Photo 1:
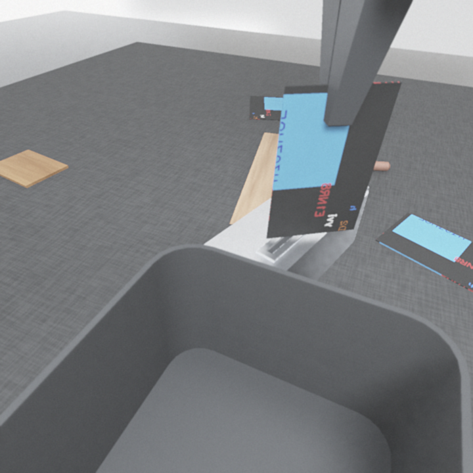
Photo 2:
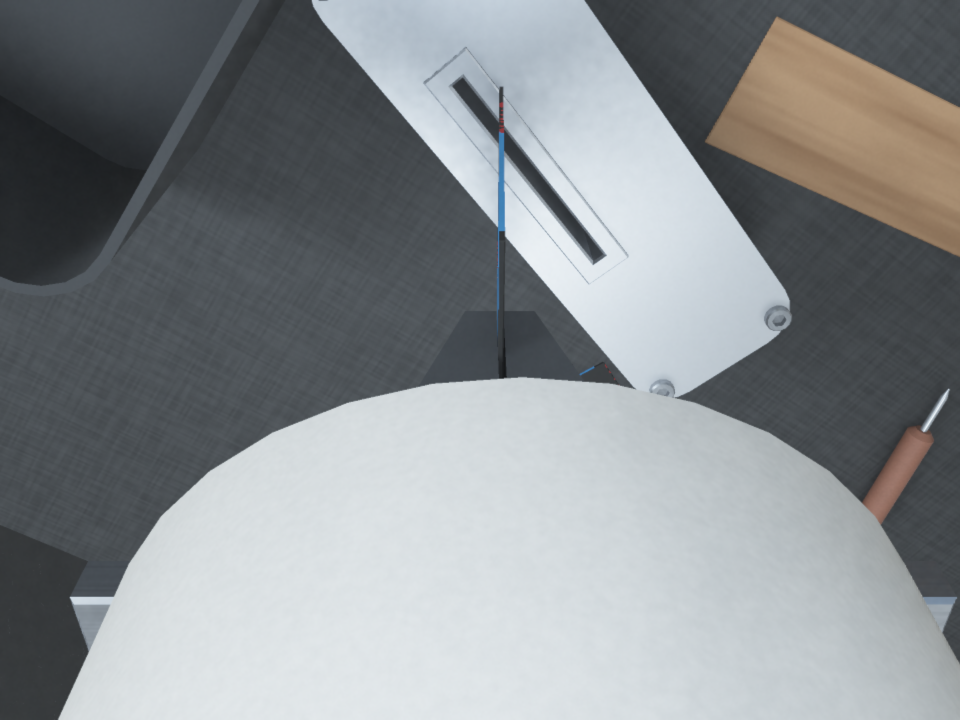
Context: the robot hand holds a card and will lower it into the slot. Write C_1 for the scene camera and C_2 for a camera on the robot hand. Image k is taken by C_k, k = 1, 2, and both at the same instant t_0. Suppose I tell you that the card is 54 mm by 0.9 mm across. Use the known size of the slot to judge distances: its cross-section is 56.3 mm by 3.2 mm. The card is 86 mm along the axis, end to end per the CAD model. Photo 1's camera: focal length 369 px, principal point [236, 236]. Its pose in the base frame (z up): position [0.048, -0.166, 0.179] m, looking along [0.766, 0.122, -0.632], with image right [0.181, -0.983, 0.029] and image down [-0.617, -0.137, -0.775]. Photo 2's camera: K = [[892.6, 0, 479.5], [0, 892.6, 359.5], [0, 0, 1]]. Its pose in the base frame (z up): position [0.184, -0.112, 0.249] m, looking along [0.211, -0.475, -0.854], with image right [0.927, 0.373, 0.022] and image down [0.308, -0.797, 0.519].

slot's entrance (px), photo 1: [297, 228]
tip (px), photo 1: [310, 233]
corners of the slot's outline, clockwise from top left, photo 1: [267, 250], [318, 207], [323, 209], [272, 252]
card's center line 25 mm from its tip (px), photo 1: [318, 199]
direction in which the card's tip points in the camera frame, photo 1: [-0.04, 0.75, 0.66]
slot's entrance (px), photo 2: [531, 175]
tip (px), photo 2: [499, 199]
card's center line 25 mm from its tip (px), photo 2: [499, 241]
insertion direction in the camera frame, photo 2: [-0.02, -0.52, 0.85]
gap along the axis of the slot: 1 mm
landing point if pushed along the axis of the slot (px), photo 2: [499, 197]
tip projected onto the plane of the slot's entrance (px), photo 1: [310, 235]
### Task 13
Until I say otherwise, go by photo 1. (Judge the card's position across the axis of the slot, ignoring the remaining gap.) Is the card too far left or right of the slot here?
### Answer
right
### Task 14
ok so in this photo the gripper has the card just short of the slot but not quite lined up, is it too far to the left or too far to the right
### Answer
too far to the right
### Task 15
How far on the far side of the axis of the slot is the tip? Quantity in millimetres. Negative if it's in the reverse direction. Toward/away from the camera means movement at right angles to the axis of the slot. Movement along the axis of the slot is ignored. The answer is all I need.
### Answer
-4
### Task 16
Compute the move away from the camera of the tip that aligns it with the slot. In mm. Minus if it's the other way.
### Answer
4
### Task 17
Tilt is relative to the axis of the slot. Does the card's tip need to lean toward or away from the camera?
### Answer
It needs to lean toward the camera.
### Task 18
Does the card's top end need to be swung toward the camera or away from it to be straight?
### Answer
The top end needs to be swung away from the camera.
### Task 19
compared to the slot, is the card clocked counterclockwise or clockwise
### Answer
clockwise
